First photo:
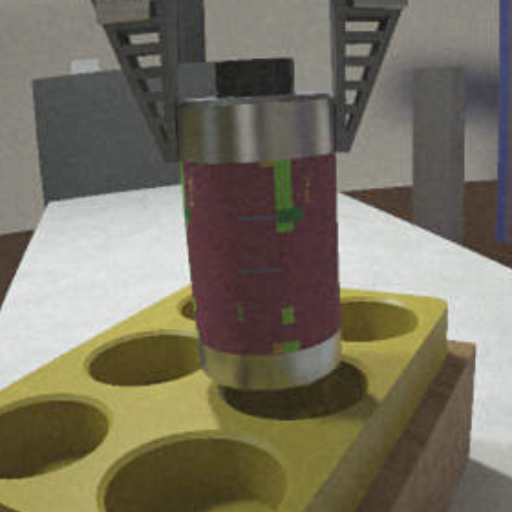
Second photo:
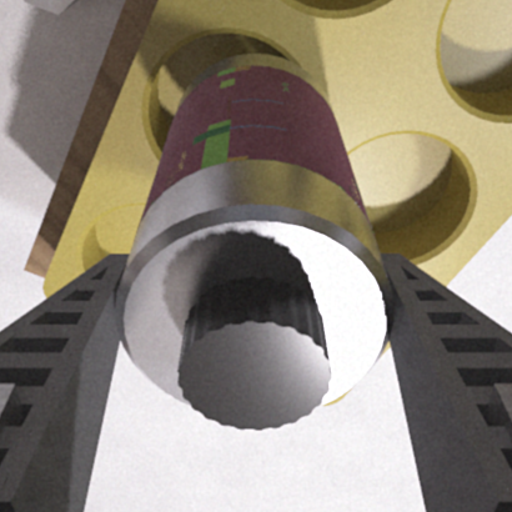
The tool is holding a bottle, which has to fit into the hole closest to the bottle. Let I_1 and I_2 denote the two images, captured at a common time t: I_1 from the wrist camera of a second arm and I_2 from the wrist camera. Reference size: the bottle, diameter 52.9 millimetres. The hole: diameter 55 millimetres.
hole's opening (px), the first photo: [295, 380]
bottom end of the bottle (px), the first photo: [271, 361]
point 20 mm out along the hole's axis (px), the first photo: [292, 331]
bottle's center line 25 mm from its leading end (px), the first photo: [266, 298]
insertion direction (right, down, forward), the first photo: [0.02, 0.94, 0.35]
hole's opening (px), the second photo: [229, 119]
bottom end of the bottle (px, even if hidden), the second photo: [254, 134]
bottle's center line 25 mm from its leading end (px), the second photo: [254, 167]
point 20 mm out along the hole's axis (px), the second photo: [226, 143]
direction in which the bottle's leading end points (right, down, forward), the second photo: [0.00, -0.57, 0.82]
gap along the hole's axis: 0.75 cm
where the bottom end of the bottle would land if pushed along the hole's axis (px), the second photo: [254, 126]
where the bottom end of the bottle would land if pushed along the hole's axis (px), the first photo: [272, 379]
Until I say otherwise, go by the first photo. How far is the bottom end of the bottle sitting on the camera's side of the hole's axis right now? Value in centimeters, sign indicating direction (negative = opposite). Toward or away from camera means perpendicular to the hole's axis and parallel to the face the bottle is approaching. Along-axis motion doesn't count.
-0.23
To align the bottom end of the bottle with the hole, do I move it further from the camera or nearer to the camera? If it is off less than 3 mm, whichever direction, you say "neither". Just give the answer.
neither
